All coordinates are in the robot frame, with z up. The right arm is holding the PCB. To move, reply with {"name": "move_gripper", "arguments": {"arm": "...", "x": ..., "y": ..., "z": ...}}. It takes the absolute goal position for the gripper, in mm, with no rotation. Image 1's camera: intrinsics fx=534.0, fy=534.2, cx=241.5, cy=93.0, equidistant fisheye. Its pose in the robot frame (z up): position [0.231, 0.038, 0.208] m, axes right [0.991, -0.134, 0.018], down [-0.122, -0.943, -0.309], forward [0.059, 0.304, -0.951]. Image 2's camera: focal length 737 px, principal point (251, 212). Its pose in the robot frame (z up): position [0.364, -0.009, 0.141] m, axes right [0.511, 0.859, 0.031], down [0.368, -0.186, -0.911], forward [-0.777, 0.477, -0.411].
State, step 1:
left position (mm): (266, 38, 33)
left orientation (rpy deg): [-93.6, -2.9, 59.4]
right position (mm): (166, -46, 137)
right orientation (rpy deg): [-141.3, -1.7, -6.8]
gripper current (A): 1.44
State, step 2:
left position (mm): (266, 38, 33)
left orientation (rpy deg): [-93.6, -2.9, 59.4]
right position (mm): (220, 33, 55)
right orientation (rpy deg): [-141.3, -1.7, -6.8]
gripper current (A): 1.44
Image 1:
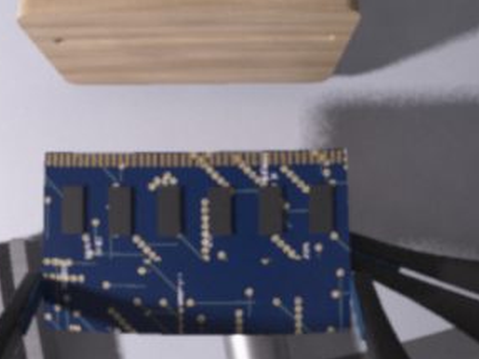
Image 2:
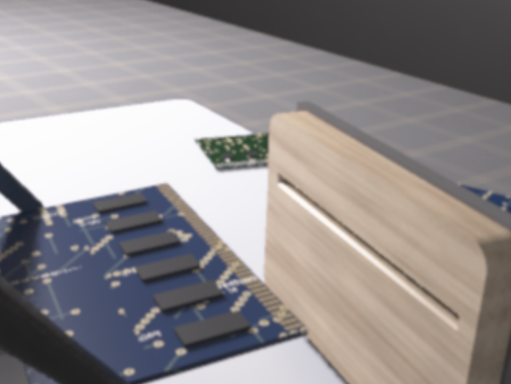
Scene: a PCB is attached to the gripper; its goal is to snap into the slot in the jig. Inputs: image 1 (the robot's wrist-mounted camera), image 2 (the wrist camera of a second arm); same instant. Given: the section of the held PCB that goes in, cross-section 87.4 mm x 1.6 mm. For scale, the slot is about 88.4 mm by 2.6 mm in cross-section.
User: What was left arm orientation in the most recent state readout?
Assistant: [-93.6, -2.9, 59.4]
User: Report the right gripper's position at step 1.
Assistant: (166, -46, 137)
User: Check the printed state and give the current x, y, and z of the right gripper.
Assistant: (220, 33, 55)
